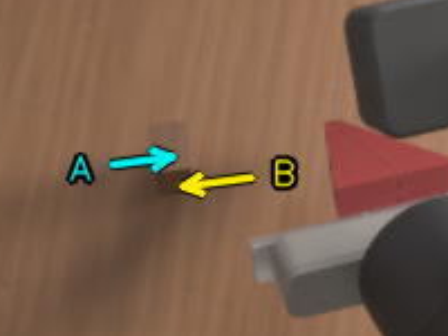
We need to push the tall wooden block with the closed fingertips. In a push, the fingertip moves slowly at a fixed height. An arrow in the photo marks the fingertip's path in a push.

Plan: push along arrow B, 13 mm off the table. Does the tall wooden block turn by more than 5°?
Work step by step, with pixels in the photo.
The push goes from [251, 177] to [183, 186].
In the photo, it goes mostly left.
The center of mass is at [171, 160]. Projected to the push's height, it's at [171, 168].
The push's line passes below the center of mass.
Pushing left, below the center of mass, turns it clockwise.
Answer: Yes.
